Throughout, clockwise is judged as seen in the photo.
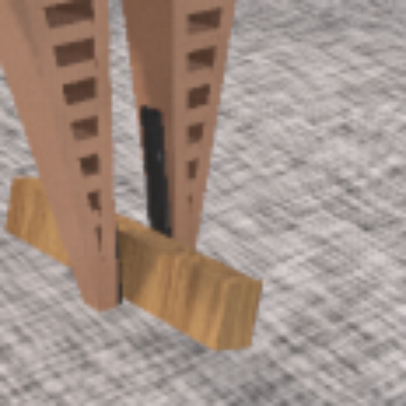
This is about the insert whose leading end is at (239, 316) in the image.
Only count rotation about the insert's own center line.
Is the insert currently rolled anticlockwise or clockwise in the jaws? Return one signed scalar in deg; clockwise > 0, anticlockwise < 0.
17
